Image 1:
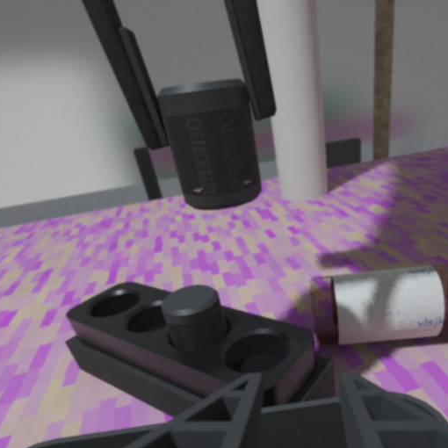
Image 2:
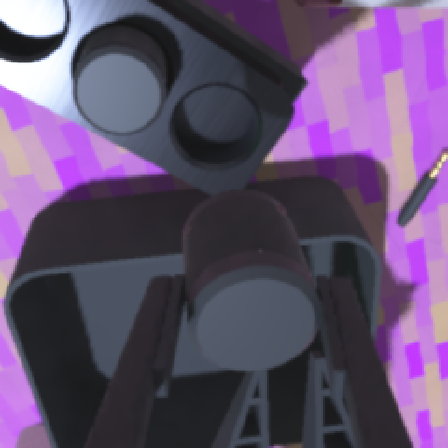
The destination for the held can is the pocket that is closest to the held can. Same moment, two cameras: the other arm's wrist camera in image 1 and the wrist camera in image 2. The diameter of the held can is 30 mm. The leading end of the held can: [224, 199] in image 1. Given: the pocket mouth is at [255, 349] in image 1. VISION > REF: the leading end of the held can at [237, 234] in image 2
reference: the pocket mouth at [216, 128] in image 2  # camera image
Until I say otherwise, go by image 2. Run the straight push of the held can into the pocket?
Yes. It's lined up and straight, so push it straight in.
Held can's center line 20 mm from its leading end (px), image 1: [213, 143]
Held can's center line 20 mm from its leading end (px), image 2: [246, 277]
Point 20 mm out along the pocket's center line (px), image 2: [221, 150]
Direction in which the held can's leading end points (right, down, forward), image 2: [-0.13, -0.51, 0.85]
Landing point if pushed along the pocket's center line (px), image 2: [216, 129]
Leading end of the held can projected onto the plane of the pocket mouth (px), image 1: [255, 349]
